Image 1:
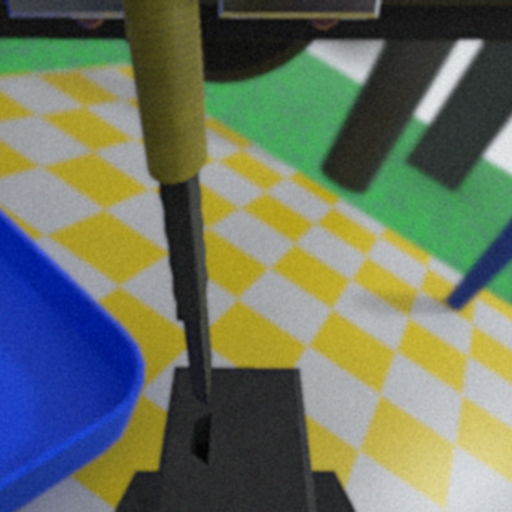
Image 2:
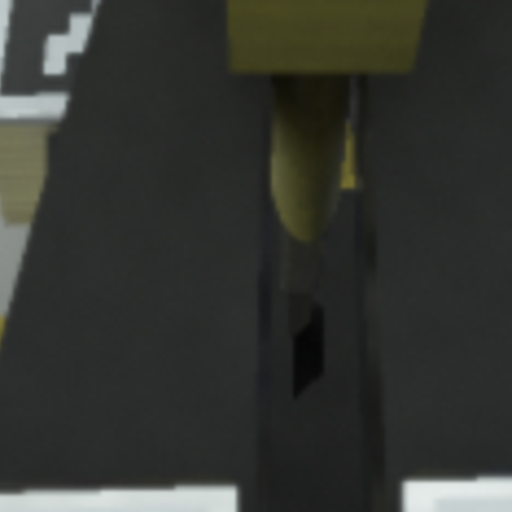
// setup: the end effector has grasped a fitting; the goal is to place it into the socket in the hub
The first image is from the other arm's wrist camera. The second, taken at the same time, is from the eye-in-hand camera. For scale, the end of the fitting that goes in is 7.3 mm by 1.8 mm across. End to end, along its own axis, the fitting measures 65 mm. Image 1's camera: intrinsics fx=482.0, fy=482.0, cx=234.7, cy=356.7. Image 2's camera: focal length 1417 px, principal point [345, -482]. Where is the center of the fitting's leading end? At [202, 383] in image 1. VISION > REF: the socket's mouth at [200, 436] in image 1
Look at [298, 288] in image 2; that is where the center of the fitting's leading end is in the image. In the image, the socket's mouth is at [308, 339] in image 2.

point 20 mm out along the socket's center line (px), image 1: [190, 306]
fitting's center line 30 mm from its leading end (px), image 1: [169, 70]
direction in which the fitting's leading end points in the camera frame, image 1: [0.03, 0.77, 0.64]
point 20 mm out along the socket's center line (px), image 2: [305, 223]
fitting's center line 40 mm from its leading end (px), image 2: [314, 16]
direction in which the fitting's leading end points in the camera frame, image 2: [-0.04, 0.73, 0.68]
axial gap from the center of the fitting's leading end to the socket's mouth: 9.4 mm
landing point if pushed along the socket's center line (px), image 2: [299, 339]
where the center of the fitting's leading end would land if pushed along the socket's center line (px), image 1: [206, 436]
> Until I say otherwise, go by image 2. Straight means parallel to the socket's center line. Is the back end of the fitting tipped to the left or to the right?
right
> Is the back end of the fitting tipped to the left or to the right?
right
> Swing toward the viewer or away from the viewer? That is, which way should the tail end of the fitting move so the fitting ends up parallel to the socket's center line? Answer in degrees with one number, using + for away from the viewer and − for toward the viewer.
3
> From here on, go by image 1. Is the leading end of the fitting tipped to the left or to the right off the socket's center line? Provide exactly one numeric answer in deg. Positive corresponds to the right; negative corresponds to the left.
2
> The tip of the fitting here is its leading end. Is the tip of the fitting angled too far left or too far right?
Too far right
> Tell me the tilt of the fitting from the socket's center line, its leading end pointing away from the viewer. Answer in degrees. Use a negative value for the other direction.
-3
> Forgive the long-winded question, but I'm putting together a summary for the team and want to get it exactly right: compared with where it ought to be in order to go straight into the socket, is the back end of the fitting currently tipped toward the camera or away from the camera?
Away
